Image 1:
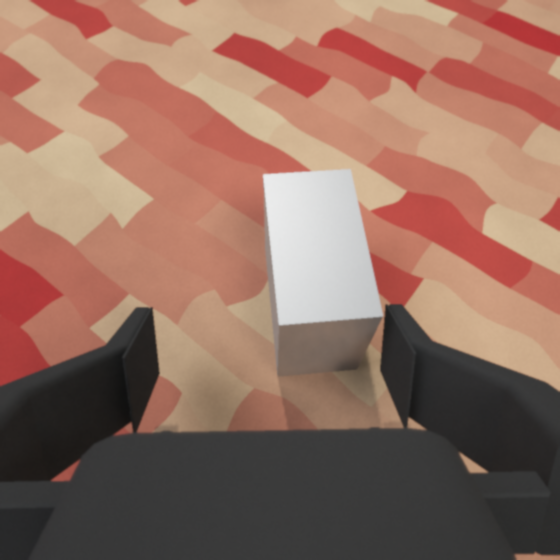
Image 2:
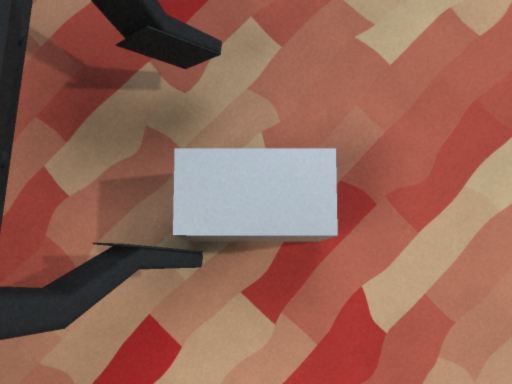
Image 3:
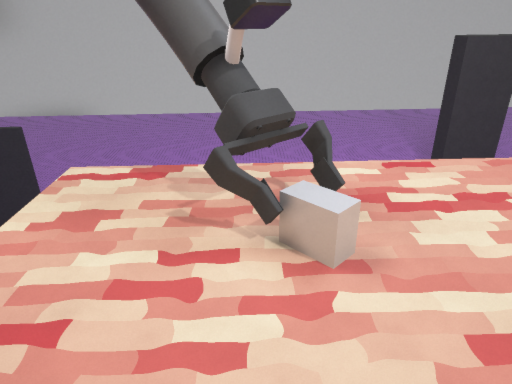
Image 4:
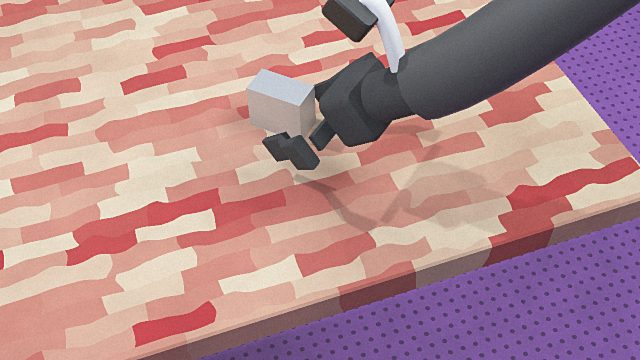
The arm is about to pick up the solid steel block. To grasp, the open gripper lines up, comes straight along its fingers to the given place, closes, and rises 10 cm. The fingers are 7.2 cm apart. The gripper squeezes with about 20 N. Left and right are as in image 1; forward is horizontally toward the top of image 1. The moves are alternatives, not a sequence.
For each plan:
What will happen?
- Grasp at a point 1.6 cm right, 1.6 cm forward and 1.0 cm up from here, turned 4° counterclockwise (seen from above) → It's held firmly, and lifts cleanly.
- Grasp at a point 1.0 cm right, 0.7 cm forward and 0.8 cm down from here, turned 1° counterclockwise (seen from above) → It's held firmly, and lifts cleanly.
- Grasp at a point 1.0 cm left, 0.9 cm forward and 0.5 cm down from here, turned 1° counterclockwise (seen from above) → A finger hits the solid steel block on the way in.
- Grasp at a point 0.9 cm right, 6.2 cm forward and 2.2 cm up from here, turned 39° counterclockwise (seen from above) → It slips out of the fingers as they lift.
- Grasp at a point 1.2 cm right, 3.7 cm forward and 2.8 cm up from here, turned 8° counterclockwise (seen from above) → It's held firmly, and lifts cleanly.
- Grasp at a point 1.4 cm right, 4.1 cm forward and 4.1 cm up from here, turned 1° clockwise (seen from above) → The fingers miss it, and close on air.
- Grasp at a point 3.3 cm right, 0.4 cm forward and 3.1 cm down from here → A finger hits the table on the way in.
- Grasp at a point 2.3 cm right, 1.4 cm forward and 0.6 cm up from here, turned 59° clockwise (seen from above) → A finger hits the solid steel block on the way in.
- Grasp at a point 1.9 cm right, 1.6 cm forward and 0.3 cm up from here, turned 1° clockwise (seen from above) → It's held firmly, and lifts cleanly.
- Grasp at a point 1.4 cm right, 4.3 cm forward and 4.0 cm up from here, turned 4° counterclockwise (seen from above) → The fingers miss it, and close on air.
